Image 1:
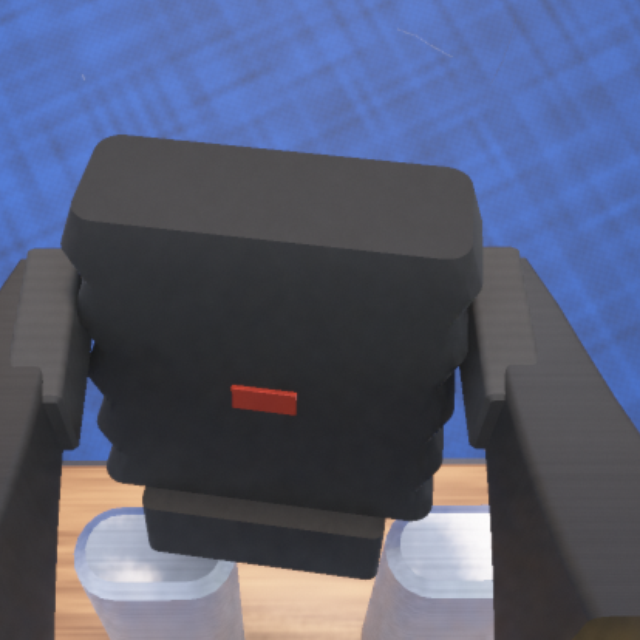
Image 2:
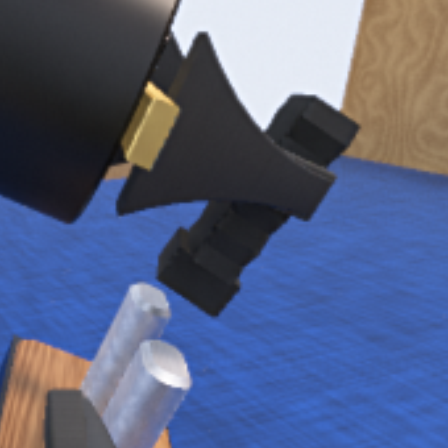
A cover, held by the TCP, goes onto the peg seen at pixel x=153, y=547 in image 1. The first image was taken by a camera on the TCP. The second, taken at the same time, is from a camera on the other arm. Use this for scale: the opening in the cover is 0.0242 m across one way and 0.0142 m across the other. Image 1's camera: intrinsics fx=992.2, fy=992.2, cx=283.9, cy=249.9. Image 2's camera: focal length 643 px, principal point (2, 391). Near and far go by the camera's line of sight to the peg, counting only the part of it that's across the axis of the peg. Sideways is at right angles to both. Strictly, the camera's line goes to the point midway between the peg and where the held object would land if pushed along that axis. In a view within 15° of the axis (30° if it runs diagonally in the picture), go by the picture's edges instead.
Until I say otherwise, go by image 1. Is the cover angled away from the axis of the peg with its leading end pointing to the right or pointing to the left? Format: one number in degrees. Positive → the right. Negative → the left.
-2
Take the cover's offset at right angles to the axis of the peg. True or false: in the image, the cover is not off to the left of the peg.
True
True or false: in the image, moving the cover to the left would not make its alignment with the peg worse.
True
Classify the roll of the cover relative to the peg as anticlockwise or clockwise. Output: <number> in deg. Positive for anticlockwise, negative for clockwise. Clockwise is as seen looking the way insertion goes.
-9
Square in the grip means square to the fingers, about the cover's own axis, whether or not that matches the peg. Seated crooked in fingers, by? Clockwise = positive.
+9°
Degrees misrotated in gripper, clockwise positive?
+9°
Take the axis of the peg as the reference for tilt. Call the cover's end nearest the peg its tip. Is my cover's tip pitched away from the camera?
No.
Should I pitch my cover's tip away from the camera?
Yes.
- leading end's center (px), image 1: (272, 498)
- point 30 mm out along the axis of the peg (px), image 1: (128, 465)
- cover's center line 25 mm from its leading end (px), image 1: (273, 388)
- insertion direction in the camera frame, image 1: [-0.01, 0.58, 0.82]
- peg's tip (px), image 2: (153, 295)
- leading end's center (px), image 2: (185, 284)
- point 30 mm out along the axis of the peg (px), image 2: (197, 211)
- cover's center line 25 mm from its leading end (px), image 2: (241, 213)
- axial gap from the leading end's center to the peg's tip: 12 mm
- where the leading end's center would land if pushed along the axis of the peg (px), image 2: (166, 319)
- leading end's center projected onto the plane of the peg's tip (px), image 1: (272, 529)
